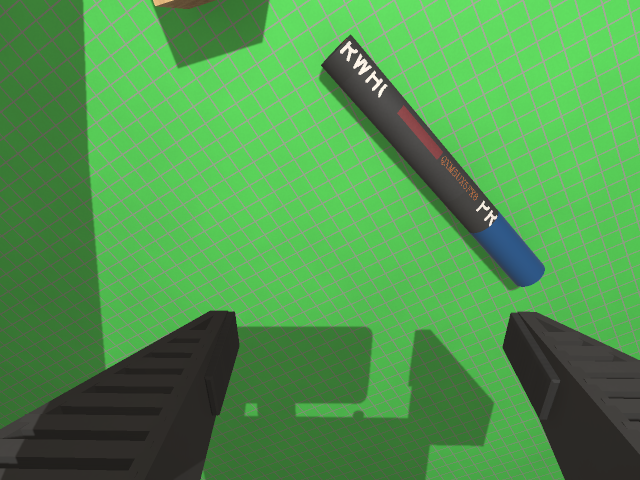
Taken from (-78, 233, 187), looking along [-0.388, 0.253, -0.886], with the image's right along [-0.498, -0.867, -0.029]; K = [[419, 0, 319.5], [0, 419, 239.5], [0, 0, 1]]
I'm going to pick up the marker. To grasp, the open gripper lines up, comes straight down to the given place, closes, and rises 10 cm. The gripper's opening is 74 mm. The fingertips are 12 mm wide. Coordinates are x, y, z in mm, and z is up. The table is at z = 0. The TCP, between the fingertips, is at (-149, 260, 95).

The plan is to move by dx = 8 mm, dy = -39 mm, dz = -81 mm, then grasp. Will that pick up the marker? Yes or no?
No
